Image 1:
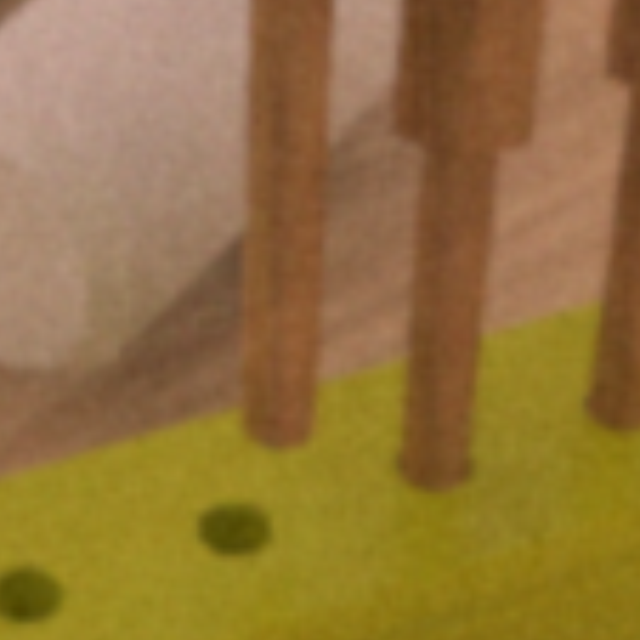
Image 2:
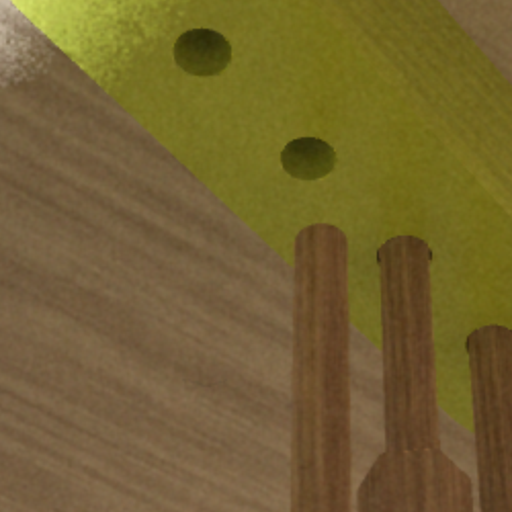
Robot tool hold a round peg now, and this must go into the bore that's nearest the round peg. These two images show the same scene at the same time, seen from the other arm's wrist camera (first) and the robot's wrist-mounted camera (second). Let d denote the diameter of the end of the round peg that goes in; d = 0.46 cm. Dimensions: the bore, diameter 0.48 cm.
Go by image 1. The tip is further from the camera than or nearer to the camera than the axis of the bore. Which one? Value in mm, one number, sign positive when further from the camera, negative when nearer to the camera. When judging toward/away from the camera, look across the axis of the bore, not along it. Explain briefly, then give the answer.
Image 1: tip at (278, 430), bore at (235, 527)
Image 2: tip at (321, 240), bore at (308, 160)
Let g be the gap along the axis, d the offset away from image 1's camera, and s the offset to the right in image 1
s ≈ 2.5 mm
In image 1 it looks 6.0 mm out along the axis: 0.72 g + 0.7 d - 0.01 s = 6.0
In image 2 it looks 1.1 mm across the axis (right is positive): 0.98 d + 0.21 s = 1.1
Solving: g = 7.8 mm, d = 0.6 mm
Answer: 0.6

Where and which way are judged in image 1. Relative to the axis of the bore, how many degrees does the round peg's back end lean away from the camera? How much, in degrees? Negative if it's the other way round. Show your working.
If it were straight, the round peg would be seen about 48° from end-on
It's seen about 48° from end-on
Its back end leans 48 - 48 = 0°
Answer: 0

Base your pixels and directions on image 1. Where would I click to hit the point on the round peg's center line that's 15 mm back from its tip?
(284, 236)

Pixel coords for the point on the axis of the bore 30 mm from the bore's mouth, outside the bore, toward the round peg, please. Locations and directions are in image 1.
(242, 139)

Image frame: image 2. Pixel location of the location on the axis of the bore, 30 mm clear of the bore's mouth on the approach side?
(306, 409)

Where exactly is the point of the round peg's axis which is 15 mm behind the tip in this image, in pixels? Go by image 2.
(320, 364)

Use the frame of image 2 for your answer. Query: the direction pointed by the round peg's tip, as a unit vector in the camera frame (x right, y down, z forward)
[0.01, -0.74, 0.67]

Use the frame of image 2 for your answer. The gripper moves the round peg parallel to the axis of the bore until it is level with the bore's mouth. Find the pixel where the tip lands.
(321, 181)

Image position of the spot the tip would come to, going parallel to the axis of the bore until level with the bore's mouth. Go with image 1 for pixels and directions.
(275, 522)
